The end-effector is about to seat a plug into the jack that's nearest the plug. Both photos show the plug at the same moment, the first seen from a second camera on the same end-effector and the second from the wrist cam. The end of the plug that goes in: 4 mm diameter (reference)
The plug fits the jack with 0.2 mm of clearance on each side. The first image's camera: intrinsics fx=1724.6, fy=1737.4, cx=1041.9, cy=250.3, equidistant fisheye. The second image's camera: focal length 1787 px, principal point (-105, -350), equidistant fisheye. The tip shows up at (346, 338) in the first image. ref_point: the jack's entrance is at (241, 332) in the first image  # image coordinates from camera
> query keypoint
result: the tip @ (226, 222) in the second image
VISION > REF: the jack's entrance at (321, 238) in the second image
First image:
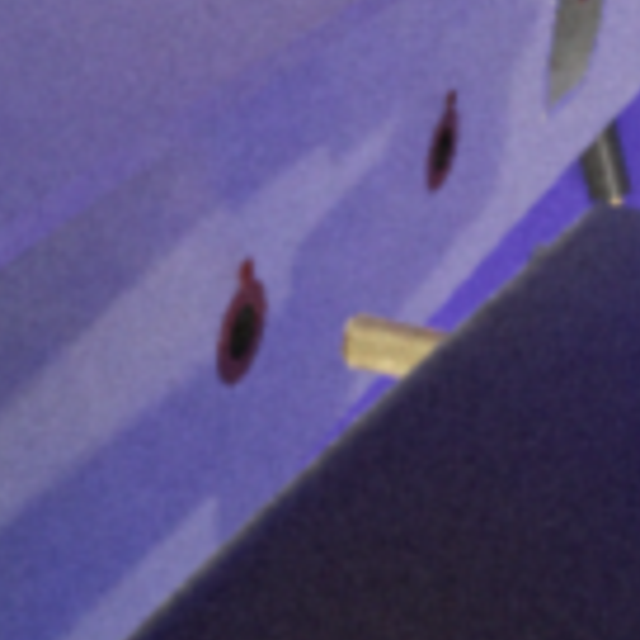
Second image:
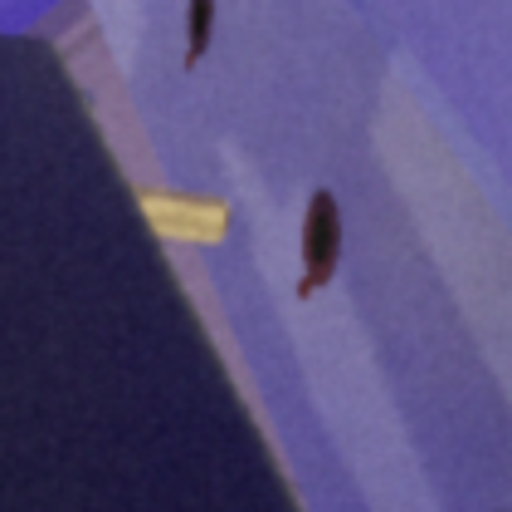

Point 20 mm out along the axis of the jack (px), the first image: (488, 404)
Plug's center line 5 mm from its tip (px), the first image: (411, 351)
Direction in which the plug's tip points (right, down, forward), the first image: [-0.96, -0.19, -0.21]
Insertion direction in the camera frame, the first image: [-0.97, -0.25, -0.03]
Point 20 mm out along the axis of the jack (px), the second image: (85, 233)
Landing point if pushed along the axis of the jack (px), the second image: (310, 223)
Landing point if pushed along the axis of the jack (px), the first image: (258, 312)
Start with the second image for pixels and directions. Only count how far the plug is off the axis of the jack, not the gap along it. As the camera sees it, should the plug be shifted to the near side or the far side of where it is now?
the near side
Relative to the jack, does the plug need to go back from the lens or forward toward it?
Forward toward the lens, 2 mm.
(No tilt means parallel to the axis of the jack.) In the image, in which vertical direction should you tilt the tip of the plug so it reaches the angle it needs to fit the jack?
Up
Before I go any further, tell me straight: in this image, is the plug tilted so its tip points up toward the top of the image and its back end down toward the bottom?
No
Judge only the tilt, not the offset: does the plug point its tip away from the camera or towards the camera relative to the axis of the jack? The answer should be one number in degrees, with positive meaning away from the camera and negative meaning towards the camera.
-8
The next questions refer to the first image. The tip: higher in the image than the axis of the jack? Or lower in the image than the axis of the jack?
Higher
